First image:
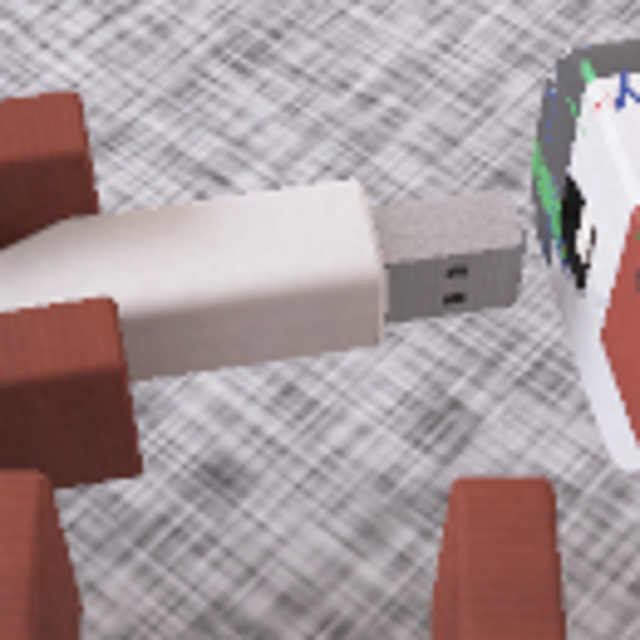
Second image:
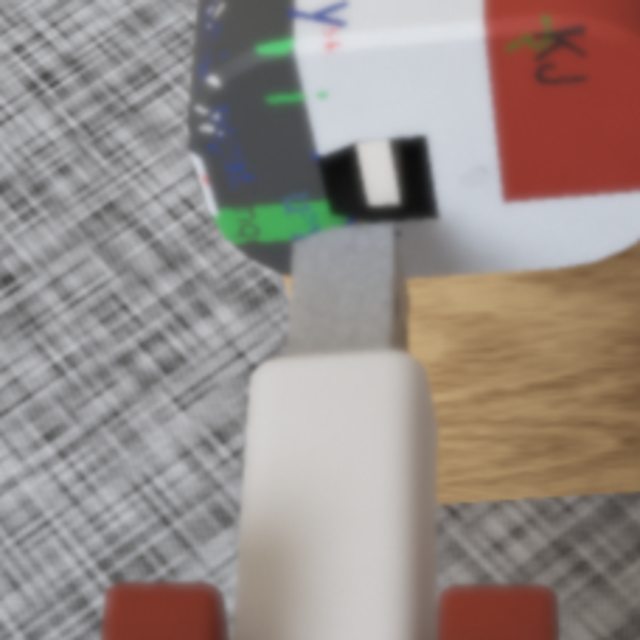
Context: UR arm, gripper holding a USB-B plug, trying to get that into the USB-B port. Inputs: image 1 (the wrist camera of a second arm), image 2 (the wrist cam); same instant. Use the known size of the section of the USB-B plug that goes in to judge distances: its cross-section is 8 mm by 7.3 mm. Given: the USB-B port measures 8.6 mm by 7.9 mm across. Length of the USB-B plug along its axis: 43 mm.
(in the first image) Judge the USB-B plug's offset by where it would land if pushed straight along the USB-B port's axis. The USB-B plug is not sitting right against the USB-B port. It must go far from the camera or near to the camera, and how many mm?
Near to the camera, by 4 mm.
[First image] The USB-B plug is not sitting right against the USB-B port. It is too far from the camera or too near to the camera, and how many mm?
Too far from the camera, by 4 mm.
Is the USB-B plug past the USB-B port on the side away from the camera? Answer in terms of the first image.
Yes
